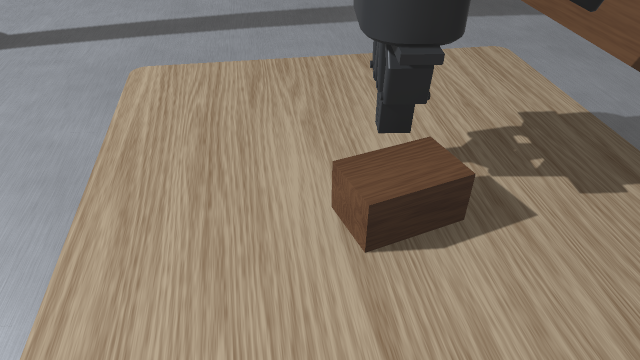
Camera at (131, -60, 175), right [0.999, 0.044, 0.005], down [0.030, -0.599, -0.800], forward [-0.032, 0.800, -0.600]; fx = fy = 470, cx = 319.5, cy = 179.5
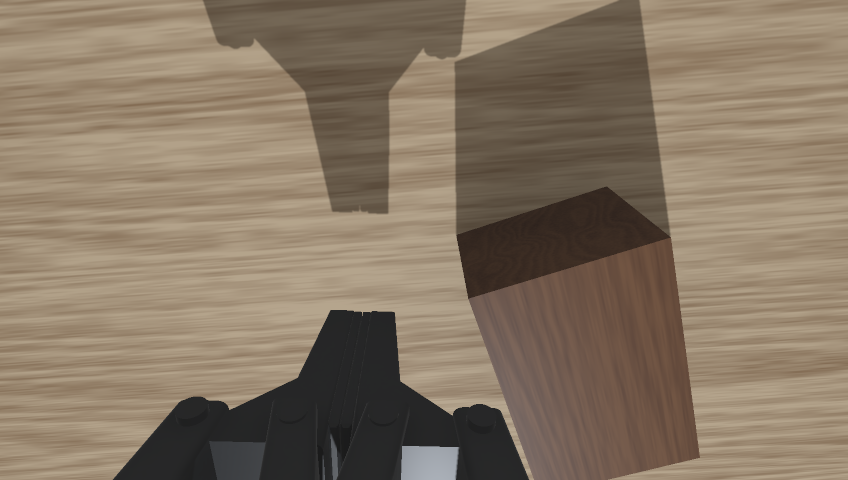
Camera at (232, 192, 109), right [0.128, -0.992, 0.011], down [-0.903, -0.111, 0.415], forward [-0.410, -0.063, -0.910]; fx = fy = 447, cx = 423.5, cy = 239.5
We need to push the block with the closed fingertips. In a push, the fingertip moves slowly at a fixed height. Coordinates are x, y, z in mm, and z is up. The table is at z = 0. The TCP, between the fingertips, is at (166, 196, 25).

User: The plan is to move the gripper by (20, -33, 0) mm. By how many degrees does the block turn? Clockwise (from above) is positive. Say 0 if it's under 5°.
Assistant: 28

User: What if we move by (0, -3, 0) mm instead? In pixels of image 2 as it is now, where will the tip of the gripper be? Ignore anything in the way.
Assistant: (376, 348)

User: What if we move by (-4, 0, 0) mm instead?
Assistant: (361, 360)
